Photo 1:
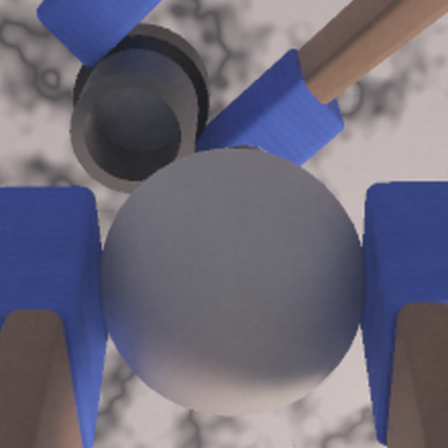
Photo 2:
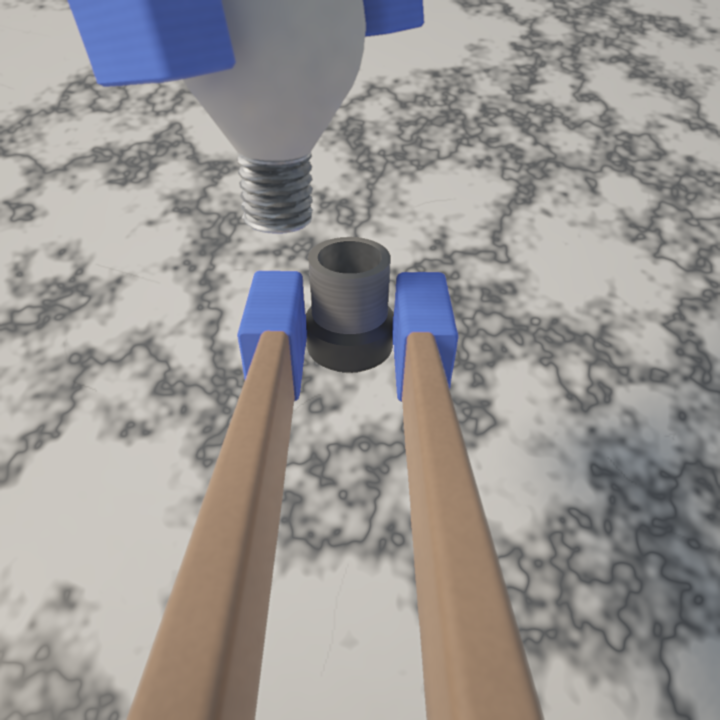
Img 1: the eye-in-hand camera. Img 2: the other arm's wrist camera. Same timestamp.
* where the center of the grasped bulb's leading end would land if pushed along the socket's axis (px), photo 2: (284, 280)

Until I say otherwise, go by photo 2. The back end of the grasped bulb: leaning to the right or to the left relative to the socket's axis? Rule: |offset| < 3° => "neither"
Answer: neither

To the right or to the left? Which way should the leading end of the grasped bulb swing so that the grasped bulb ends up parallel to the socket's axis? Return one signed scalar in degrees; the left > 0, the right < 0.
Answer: -2
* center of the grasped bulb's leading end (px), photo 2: (278, 219)

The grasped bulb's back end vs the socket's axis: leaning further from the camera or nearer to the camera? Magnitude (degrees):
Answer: 1° further
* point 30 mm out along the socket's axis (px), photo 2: (349, 91)
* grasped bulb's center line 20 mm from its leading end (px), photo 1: (237, 253)
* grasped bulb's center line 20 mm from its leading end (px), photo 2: (271, 91)
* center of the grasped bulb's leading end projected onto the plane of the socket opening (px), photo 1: (243, 157)

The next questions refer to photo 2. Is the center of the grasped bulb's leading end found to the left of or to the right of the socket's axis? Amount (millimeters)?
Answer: 12.6 mm left

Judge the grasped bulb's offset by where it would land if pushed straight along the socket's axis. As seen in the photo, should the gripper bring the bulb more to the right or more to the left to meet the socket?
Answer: It should bring it more to the right.
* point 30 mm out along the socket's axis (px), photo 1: (108, 222)
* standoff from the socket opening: 12.1 mm
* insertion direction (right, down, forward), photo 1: [-0.06, -0.48, 0.88]
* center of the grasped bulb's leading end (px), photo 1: (243, 189)
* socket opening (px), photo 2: (349, 256)
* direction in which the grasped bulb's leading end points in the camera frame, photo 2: [-0.05, 0.77, 0.63]
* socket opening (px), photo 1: (132, 135)
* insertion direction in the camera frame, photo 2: [-0.01, 0.76, 0.65]

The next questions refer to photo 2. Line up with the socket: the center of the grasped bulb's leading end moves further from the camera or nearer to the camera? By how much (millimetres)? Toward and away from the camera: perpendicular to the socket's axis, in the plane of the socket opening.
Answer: 7.7 mm further

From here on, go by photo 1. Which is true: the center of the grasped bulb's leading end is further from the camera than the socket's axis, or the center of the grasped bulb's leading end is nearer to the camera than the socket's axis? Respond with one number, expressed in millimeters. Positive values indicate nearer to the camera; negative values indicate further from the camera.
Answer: -0.7
